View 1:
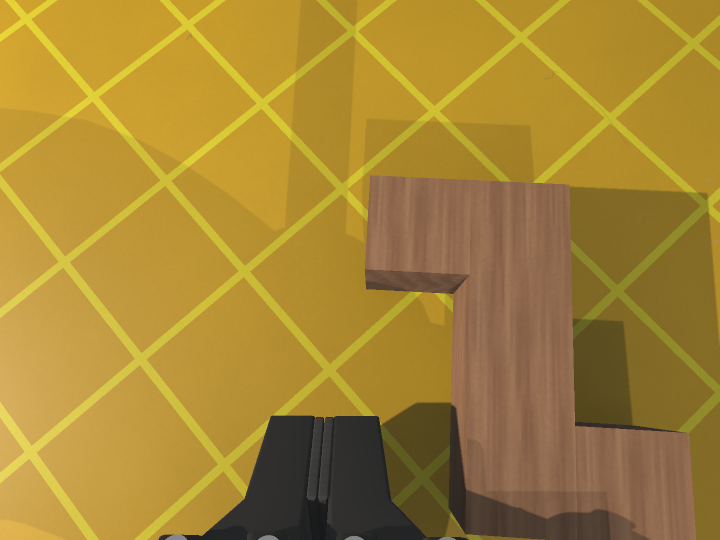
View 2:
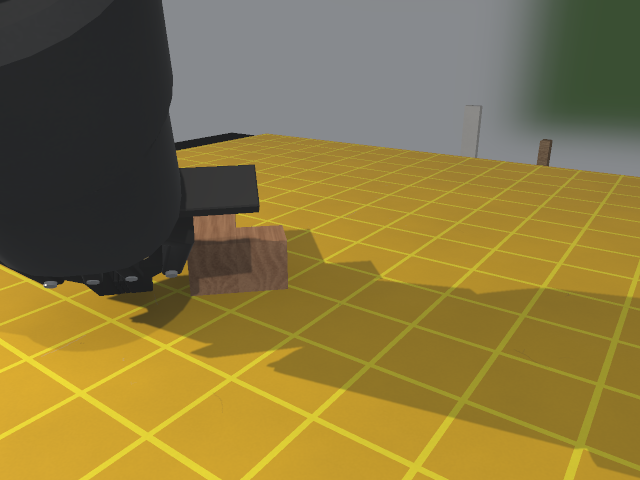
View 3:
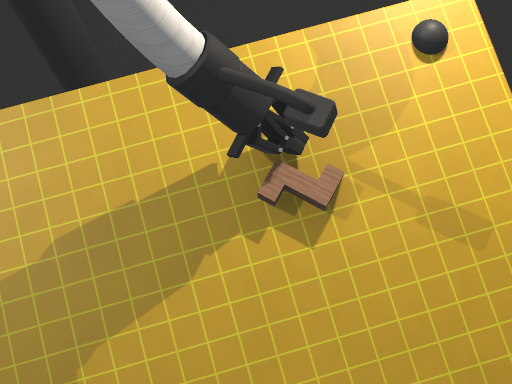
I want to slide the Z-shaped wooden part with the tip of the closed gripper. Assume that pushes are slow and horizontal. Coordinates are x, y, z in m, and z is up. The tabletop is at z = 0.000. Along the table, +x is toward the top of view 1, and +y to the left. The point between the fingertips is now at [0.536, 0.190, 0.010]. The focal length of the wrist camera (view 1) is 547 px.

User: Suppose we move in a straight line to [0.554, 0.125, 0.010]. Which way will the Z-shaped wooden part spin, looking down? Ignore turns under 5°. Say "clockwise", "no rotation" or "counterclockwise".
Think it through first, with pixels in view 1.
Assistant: The push goes from [327, 451] to [617, 371].
In view 1, it goes mostly right.
The center of mass is at [506, 351].
The push's line passes below the center of mass.
Pushing right, below the center of mass, turns it counterclockwise.
Answer: counterclockwise

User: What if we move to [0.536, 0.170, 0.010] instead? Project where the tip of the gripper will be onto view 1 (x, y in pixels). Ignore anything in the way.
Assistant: [418, 451]

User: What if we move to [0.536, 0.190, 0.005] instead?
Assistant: [329, 448]
